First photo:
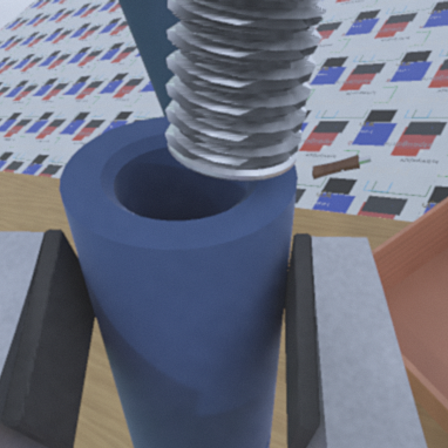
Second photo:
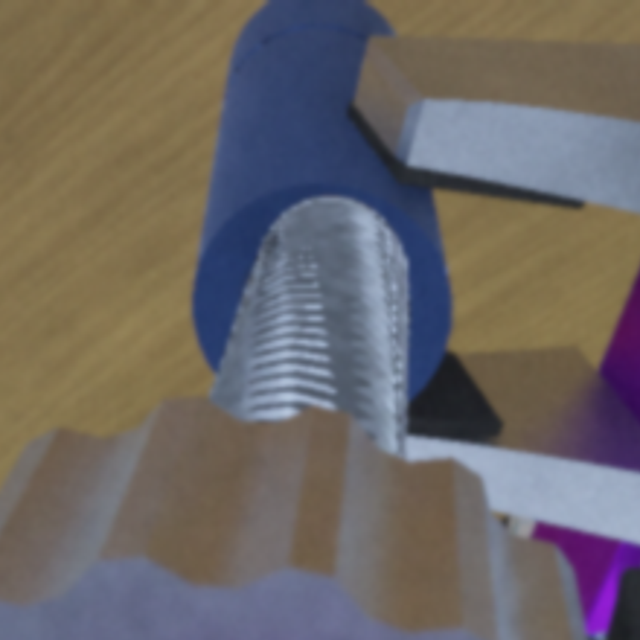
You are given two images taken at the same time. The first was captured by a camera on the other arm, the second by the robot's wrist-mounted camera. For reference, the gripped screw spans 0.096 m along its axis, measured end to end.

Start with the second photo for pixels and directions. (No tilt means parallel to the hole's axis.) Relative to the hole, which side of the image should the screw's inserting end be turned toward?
Left
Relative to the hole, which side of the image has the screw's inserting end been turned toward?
Right
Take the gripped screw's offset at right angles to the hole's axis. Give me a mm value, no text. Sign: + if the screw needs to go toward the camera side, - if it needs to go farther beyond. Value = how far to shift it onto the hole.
-6.2
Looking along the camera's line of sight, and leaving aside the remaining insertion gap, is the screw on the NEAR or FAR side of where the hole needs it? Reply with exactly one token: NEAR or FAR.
NEAR
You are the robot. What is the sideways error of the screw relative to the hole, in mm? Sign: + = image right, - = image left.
+1.1 mm
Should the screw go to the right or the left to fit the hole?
It should go to the left.
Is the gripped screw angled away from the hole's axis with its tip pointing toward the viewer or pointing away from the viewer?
Away
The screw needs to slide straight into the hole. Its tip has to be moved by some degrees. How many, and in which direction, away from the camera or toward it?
6.4 degrees, toward the camera.
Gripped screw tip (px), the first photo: (232, 150)
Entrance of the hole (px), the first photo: (181, 171)
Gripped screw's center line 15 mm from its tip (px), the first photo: (246, 13)
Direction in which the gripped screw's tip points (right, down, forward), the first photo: [-0.13, 0.76, 0.64]
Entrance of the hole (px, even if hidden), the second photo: (323, 315)
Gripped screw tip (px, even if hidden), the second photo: (333, 271)
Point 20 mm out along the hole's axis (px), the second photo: (324, 405)
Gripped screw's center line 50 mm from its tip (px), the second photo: (297, 480)
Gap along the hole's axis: 2.9 mm
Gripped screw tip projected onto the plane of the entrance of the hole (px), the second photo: (332, 260)
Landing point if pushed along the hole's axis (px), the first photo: (232, 171)
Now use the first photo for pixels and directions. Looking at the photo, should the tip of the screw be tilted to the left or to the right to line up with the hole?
To the right.
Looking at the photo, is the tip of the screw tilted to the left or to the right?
To the left.
